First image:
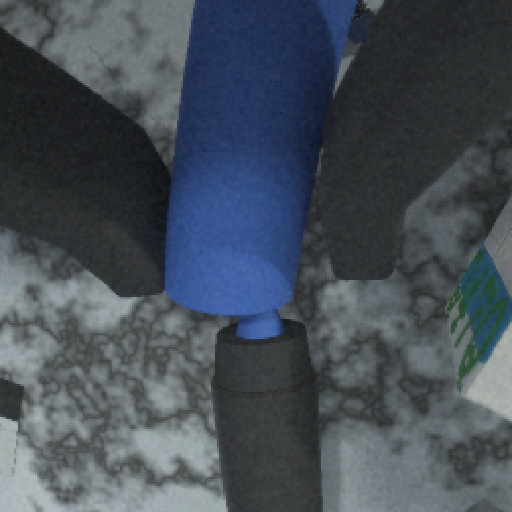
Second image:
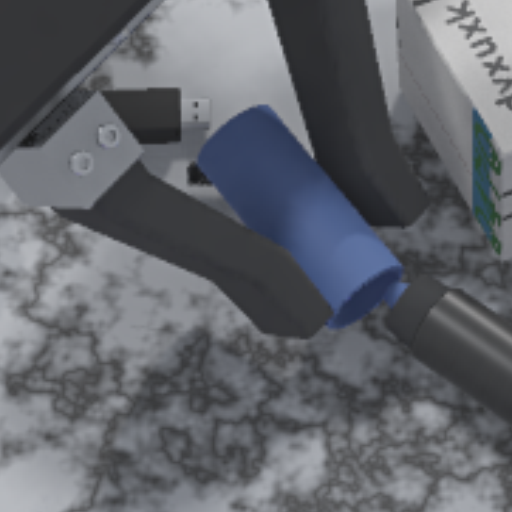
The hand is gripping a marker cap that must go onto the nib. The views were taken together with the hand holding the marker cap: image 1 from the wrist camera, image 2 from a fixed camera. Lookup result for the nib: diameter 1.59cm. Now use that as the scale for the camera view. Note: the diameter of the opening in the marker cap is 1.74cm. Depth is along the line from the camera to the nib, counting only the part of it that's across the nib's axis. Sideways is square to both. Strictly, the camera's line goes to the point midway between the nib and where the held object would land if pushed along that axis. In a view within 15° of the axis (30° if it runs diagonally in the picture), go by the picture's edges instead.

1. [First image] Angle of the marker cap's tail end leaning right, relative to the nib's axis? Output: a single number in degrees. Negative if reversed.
+10
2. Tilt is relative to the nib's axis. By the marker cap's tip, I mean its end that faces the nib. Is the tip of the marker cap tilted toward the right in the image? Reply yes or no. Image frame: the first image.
no
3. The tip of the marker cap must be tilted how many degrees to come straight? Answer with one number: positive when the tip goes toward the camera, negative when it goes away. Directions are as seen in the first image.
+12°
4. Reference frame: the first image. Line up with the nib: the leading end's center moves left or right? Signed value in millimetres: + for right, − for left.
+5
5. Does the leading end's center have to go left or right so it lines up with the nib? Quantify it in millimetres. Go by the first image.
5 mm right
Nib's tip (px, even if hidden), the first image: (259, 302)
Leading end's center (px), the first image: (228, 286)
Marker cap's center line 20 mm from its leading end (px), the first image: (244, 166)
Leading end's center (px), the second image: (366, 298)
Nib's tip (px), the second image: (390, 290)
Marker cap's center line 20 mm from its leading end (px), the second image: (309, 229)
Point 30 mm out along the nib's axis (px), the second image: (284, 216)
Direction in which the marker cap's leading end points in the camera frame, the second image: [0.61, 0.70, -0.38]
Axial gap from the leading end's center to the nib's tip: 3 mm
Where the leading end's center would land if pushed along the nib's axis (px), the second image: (376, 305)
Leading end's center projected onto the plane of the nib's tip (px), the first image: (229, 303)
